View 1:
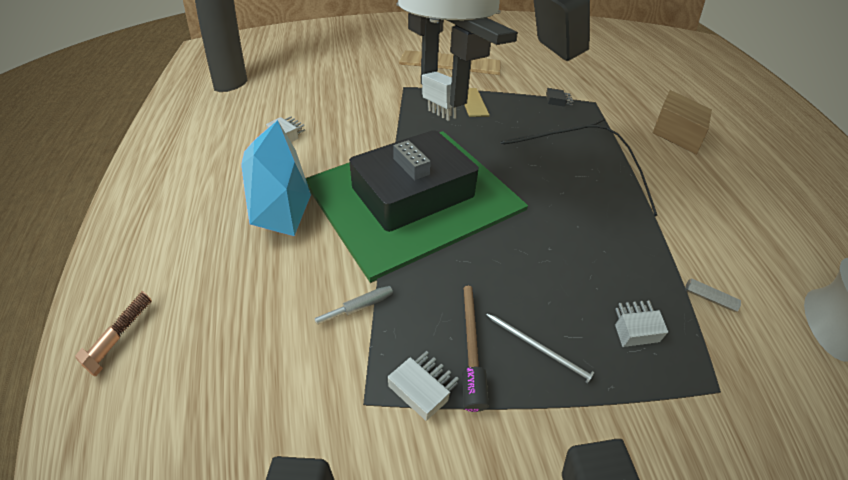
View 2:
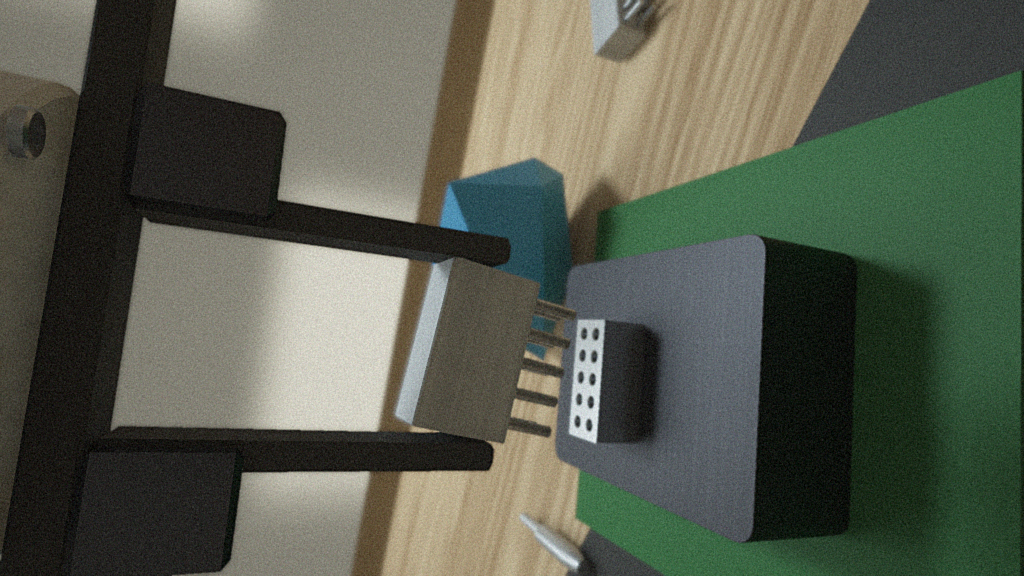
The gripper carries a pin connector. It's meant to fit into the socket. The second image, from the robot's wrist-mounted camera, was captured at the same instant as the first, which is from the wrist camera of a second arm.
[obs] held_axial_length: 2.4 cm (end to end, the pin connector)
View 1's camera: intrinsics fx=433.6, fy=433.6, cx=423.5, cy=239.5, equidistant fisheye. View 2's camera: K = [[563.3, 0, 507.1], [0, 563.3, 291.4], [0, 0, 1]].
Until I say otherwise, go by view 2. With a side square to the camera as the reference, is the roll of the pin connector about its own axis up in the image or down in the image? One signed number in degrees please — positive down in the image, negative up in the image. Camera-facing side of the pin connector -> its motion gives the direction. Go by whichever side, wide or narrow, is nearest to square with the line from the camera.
-3.3

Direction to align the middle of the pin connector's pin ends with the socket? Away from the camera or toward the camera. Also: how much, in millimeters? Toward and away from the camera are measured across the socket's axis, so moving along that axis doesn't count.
24 mm away

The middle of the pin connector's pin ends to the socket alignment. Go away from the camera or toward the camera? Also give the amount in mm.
24 mm away

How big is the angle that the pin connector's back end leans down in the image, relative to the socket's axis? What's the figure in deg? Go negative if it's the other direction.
-9.0

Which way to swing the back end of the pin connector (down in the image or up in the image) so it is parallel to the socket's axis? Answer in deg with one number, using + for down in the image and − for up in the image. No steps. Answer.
9.0

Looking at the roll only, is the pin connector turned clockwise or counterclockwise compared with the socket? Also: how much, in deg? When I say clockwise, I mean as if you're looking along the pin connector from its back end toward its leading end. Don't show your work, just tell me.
0.9 degrees counterclockwise

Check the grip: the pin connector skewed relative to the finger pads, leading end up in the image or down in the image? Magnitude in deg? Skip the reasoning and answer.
9.1 degrees down
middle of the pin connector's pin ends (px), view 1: (442, 114)
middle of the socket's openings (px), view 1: (411, 152)
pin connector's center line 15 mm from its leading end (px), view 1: (441, 92)
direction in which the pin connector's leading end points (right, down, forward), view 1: [0.04, 0.78, 0.63]
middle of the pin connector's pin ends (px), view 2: (554, 371)
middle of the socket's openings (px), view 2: (586, 378)
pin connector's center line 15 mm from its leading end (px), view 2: (477, 352)
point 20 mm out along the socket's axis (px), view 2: (506, 373)
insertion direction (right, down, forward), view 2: [0.91, 0.12, 0.39]
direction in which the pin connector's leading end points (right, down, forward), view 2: [0.88, 0.27, 0.38]
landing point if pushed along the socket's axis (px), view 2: (651, 378)
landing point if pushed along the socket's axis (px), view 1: (440, 141)

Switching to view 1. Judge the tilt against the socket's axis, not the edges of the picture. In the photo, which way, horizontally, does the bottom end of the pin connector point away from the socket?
Right
